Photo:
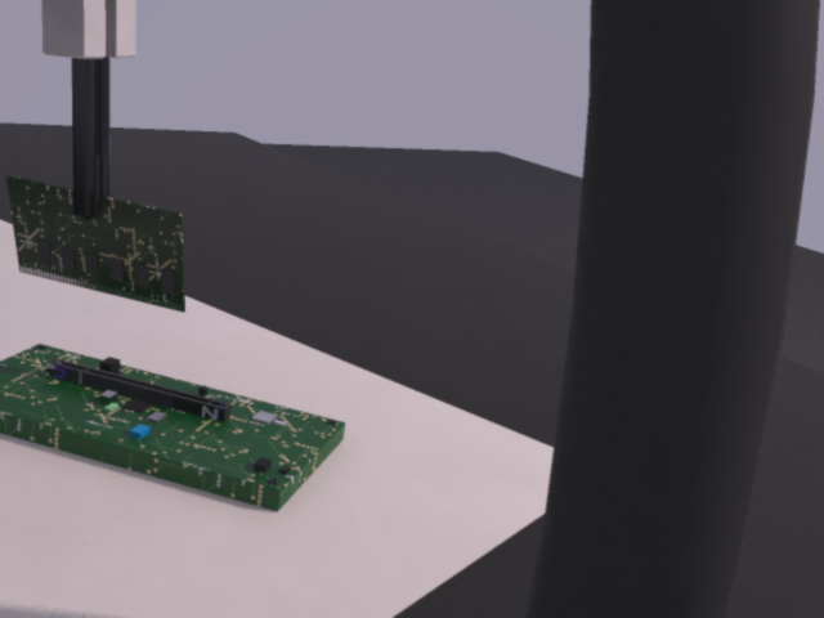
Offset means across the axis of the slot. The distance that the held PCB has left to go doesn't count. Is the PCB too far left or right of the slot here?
left

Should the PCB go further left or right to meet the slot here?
right

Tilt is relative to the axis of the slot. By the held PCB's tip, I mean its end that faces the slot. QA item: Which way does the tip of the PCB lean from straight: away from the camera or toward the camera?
The tip leans 12.7° away from the camera.

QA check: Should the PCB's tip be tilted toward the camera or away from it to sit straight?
The tip should be tilted 12.7° toward the camera.

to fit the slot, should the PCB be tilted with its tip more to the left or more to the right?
left

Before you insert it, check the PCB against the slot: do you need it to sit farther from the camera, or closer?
Closer
